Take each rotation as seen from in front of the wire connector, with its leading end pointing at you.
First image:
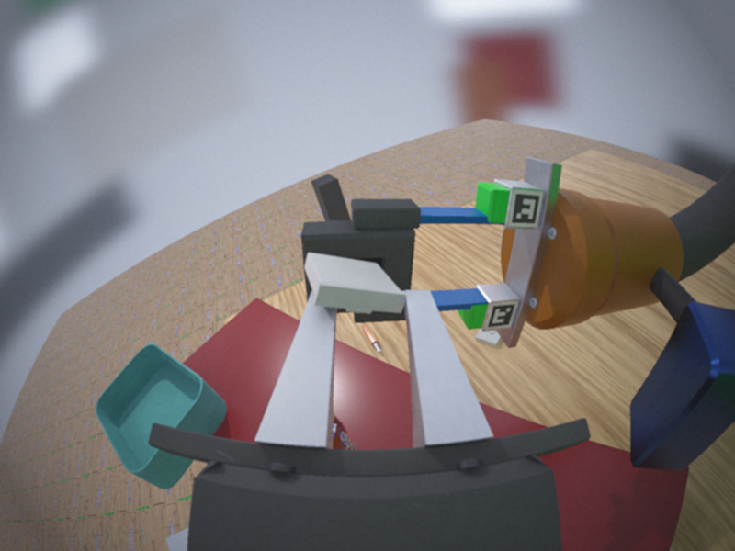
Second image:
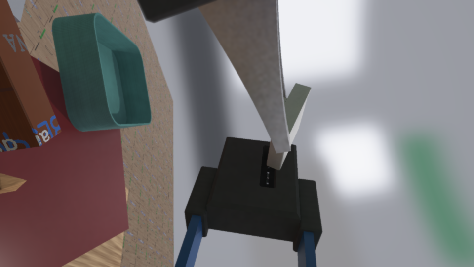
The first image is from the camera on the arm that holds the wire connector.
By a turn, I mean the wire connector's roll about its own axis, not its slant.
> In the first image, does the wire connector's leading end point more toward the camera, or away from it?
away
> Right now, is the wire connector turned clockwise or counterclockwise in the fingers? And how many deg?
counterclockwise, 18°
